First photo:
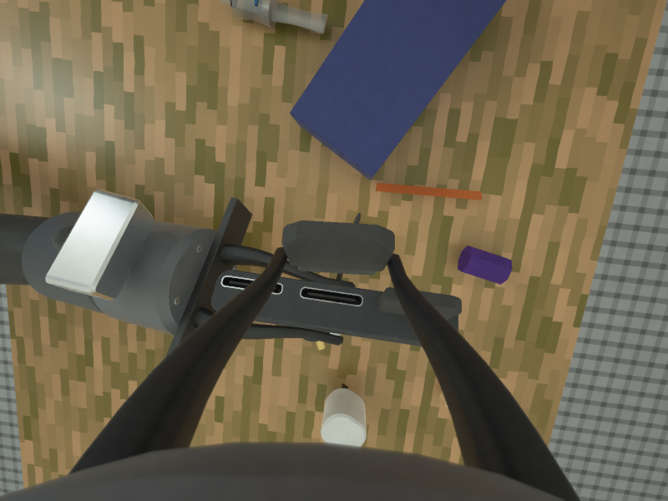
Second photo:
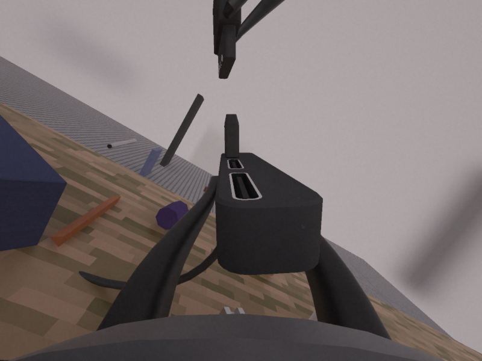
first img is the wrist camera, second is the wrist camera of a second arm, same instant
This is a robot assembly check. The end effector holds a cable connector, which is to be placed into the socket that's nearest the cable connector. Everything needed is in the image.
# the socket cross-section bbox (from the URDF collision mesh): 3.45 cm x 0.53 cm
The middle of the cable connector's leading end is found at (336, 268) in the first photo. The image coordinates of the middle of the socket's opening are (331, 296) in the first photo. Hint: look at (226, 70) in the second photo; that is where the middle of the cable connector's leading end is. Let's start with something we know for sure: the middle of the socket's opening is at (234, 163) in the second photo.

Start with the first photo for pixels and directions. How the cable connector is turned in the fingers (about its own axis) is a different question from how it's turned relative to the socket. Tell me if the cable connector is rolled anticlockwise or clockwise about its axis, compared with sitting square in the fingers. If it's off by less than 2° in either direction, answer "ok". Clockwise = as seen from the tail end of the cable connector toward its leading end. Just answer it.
ok
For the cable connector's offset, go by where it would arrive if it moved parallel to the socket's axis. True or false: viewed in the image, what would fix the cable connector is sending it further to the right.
False
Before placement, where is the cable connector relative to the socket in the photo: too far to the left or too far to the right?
It's too far to the right.
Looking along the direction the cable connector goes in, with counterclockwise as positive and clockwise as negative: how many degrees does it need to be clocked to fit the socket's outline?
-5°
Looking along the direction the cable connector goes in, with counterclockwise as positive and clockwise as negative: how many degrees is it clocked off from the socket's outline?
5°
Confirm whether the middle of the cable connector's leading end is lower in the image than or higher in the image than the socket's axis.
Higher
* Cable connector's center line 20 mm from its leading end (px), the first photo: (337, 251)
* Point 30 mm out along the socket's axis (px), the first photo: (331, 282)
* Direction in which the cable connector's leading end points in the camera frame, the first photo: [-0.01, 0.36, 0.93]
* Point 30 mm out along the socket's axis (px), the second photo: (233, 99)
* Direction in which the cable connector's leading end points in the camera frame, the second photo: [0.01, 0.98, 0.20]
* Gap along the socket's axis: 43.4 mm
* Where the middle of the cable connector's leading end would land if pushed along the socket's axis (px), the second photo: (228, 163)
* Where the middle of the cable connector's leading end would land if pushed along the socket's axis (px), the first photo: (335, 291)
